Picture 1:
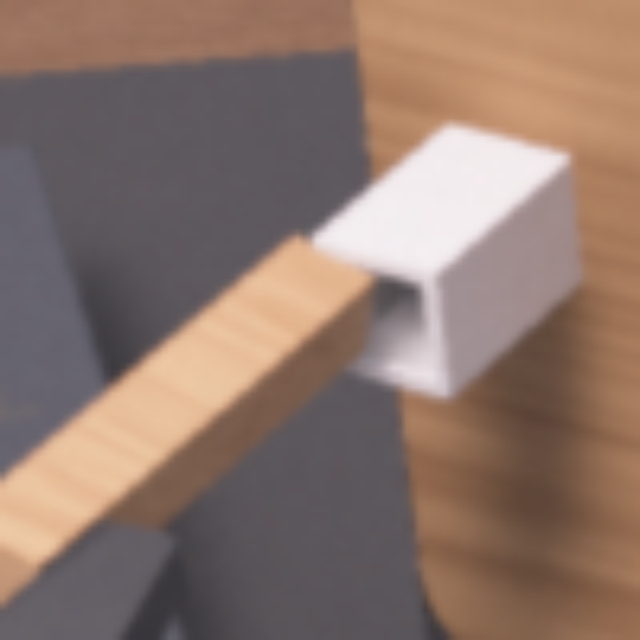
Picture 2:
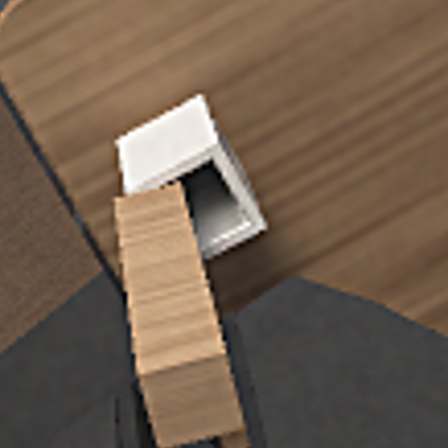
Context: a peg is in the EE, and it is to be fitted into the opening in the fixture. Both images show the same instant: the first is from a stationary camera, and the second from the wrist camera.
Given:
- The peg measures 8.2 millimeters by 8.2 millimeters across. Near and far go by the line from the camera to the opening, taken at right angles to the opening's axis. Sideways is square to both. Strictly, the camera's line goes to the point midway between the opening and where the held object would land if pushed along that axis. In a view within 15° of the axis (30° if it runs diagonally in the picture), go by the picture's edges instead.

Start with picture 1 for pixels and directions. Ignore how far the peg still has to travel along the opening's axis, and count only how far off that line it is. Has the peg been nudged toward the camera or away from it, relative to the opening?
Away from it

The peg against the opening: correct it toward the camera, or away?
toward the camera

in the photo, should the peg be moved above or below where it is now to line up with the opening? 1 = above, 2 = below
2

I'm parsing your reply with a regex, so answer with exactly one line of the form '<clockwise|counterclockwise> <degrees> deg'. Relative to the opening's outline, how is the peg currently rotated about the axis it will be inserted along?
clockwise 14 deg

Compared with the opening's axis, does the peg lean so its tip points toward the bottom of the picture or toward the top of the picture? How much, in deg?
0°

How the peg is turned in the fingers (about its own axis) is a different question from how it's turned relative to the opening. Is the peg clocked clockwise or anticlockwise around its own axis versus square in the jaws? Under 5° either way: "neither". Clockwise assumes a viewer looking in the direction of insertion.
Clockwise
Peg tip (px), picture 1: (330, 294)
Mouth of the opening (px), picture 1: (381, 319)
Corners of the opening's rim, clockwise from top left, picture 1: (330, 260), (420, 285), (431, 378), (342, 353)
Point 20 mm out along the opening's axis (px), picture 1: (247, 434)
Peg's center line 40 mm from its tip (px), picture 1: (55, 527)
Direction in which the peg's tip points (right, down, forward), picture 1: [0.48, -0.55, 0.68]
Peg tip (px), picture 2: (155, 220)
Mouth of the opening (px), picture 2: (196, 210)
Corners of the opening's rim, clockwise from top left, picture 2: (144, 196), (213, 160), (249, 222), (180, 258)
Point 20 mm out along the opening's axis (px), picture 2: (214, 272)
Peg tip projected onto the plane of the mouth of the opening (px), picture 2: (155, 220)
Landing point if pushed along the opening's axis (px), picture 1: (331, 293)

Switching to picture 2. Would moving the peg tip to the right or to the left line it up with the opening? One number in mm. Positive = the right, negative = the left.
5

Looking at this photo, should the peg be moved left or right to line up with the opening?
It should be moved right.
